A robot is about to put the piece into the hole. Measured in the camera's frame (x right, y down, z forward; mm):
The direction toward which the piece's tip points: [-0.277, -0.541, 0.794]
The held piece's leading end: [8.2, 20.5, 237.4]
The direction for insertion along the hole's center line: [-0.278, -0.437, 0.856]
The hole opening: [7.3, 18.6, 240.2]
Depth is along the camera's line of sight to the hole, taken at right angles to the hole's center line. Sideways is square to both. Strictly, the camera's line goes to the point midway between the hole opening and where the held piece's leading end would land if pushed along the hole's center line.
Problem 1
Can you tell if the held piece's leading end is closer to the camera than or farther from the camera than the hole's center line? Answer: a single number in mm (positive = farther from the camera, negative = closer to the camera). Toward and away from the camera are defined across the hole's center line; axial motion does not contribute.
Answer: 0.4
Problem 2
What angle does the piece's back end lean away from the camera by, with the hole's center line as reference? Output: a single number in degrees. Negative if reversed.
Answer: 6
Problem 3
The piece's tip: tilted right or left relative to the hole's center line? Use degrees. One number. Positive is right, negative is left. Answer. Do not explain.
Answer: 3
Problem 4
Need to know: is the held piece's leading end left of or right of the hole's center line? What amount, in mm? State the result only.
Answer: left, 0.3 mm
